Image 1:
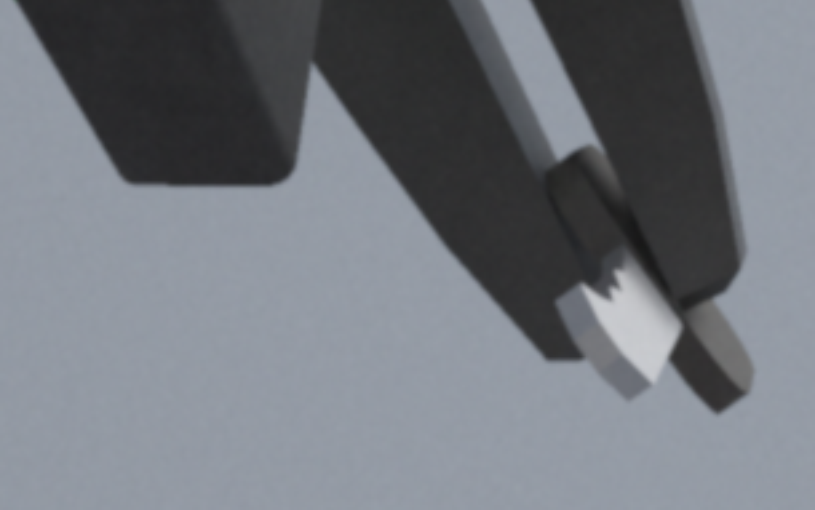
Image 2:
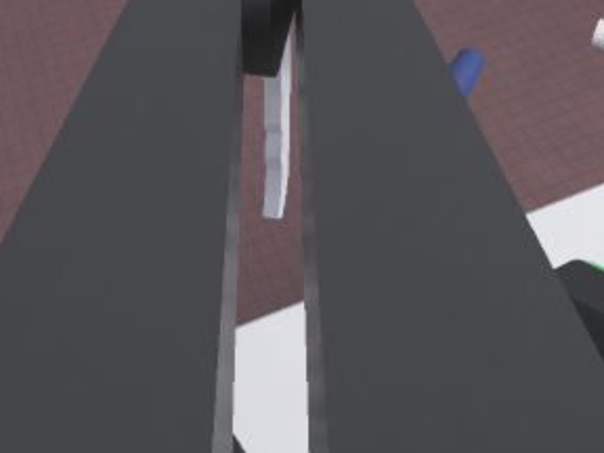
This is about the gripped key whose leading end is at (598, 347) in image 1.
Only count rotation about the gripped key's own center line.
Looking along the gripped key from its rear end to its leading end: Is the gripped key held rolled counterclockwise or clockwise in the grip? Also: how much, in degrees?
Clockwise, 10°

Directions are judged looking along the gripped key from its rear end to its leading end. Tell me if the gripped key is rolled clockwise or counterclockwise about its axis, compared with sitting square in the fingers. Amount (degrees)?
Clockwise, 10°

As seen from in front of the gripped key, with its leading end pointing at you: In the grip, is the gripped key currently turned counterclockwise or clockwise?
Counterclockwise

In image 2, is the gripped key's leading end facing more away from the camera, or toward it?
Away
